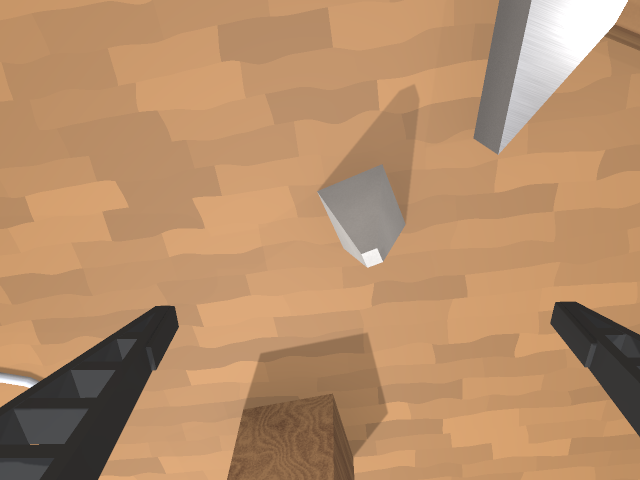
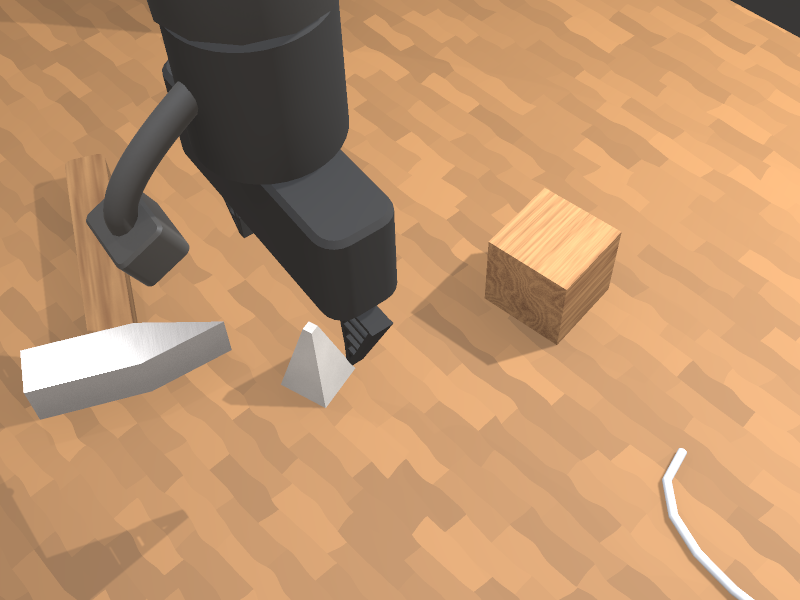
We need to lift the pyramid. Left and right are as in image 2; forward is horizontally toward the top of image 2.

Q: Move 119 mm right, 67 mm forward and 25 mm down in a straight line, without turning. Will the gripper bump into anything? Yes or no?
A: No
